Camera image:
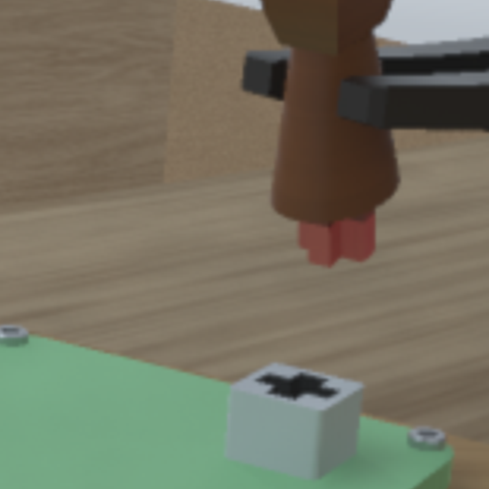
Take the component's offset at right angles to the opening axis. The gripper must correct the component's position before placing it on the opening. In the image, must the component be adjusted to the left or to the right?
To the left

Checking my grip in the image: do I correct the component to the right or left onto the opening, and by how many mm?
Left, 3.6 mm

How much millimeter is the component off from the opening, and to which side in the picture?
3.6 mm to the right

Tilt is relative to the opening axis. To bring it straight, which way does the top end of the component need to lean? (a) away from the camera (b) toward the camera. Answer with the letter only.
a

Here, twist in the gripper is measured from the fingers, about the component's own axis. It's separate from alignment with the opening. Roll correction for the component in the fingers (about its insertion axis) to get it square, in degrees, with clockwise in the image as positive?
16.9°

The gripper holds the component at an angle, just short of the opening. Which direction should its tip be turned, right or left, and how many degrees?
Left, 6.2 degrees
